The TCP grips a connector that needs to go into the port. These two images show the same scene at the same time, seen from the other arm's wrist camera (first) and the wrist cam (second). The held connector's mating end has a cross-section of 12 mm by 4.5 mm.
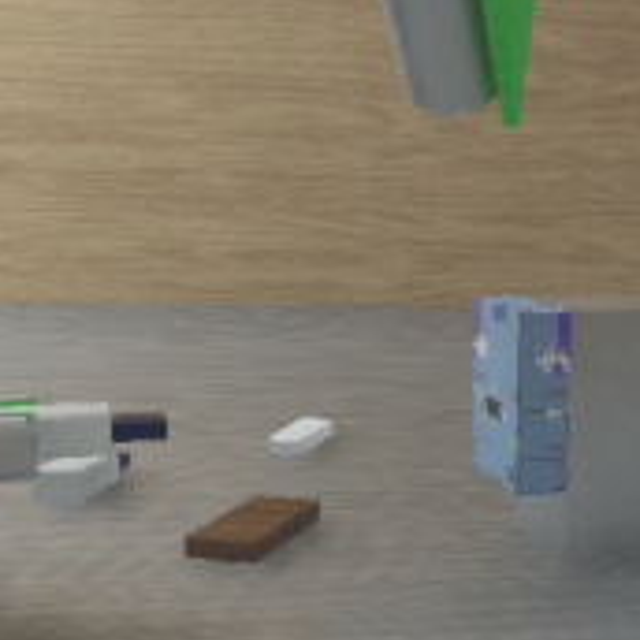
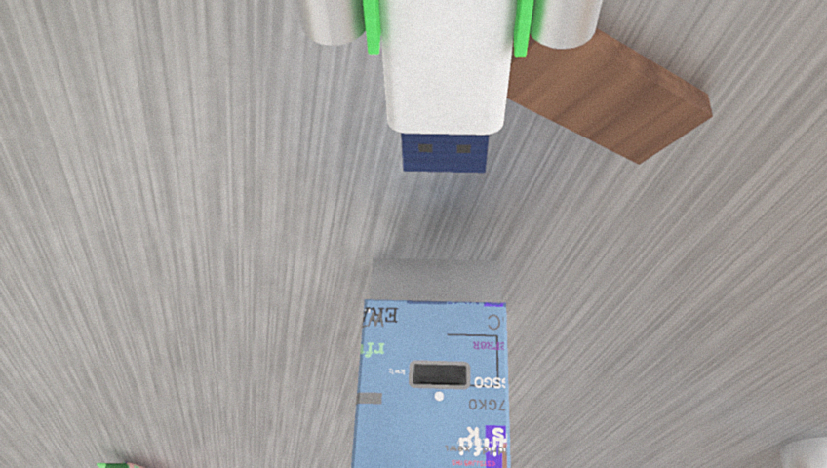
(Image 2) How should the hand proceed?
It's lined up and straight, so guide it straight in.
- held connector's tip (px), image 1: (165, 425)
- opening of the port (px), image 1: (492, 407)
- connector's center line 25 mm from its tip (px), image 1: (48, 431)
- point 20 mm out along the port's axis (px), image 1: (420, 411)
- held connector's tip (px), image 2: (444, 160)
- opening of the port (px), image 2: (439, 374)
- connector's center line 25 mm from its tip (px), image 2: (447, 31)
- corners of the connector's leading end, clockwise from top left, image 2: (404, 147), (485, 149), (485, 174), (402, 172)
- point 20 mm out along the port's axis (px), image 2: (440, 339)
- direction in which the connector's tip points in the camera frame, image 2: [0.02, 0.53, 0.85]
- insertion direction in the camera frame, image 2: [0.02, 0.53, 0.85]
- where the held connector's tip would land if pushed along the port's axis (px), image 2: (439, 373)
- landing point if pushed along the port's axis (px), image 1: (492, 408)
